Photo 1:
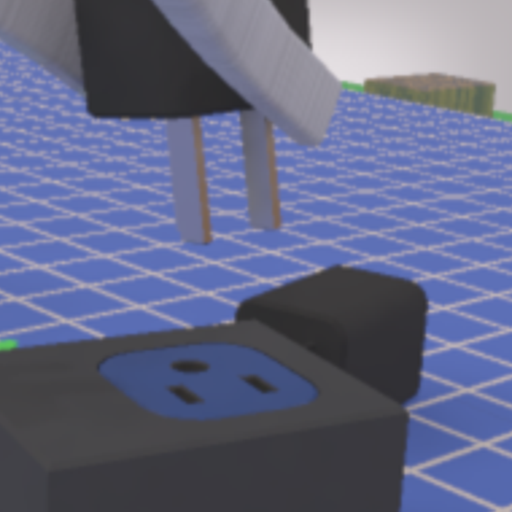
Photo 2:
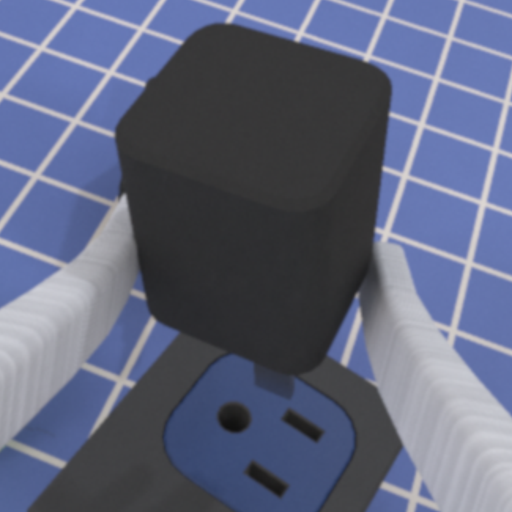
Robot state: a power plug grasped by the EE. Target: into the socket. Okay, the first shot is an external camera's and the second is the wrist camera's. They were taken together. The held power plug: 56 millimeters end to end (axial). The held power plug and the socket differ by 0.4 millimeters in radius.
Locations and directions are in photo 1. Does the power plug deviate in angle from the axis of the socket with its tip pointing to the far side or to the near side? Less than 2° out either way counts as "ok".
Near side
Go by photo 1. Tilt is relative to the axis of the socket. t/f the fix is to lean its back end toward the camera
true
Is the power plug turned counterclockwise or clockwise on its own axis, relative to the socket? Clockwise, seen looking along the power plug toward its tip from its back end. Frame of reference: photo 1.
Counterclockwise
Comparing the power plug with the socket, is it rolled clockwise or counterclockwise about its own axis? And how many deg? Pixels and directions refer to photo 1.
7° counterclockwise
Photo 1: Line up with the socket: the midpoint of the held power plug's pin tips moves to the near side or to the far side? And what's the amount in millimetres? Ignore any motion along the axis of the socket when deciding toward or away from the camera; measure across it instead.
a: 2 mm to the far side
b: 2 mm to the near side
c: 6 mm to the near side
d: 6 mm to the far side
c
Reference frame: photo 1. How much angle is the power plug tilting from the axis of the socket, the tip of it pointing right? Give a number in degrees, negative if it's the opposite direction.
8
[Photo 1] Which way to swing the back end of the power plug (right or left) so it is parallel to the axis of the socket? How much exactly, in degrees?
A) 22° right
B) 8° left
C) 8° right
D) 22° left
C
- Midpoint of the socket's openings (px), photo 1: x=207, y=378
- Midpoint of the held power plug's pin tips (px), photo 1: x=212, y=233
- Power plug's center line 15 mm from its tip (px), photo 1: x=203, y=134
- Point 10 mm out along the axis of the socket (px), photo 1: x=209, y=316
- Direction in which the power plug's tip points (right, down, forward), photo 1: [0.09, 0.96, 0.25]
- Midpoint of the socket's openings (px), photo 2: x=261, y=435
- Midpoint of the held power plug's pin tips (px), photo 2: x=262, y=347
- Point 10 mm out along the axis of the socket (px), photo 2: x=269, y=409
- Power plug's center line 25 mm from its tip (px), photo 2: x=259, y=256
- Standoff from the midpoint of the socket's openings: 21 mm
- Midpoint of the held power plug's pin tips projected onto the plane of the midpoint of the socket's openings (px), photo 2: x=244, y=407
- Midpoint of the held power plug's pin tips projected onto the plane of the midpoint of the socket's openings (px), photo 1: x=207, y=365
